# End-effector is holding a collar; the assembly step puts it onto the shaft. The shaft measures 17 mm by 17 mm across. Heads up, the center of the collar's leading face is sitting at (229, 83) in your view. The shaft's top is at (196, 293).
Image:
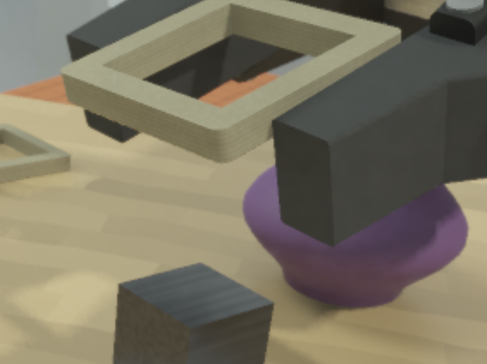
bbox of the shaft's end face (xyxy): [118, 262, 274, 328]
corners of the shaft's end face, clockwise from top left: (118, 283), (200, 262), (274, 302), (190, 328)
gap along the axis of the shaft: 31.6 mm
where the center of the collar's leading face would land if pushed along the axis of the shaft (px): (203, 297)

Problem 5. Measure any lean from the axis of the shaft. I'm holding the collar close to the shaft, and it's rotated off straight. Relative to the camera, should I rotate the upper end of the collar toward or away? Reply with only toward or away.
away

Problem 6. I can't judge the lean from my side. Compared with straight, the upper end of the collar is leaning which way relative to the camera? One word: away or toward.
toward

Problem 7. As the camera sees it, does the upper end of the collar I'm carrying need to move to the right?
Yes

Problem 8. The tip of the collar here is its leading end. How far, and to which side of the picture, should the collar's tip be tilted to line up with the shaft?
13° to the left

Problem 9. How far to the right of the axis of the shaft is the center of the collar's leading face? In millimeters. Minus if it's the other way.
1.2

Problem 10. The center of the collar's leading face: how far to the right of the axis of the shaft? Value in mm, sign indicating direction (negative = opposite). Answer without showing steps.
1.2
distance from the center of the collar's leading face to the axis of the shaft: 1.8 mm
